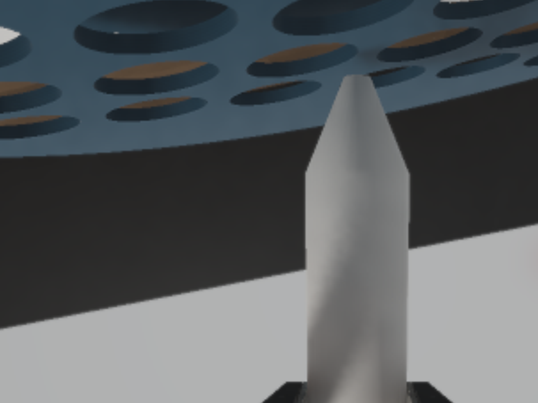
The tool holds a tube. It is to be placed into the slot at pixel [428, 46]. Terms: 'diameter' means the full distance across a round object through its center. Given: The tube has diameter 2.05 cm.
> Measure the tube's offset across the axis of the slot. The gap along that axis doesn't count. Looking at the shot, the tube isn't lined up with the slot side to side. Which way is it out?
Left
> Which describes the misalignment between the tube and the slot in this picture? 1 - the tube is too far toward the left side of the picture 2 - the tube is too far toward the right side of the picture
1
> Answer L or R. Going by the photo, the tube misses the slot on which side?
L
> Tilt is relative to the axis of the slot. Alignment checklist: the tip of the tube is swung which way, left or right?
right
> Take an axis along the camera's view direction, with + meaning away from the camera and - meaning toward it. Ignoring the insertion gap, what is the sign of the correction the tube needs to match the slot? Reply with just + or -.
+
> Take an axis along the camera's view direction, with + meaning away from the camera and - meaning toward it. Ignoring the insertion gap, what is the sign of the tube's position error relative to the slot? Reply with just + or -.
-
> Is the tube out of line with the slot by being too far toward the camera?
Yes
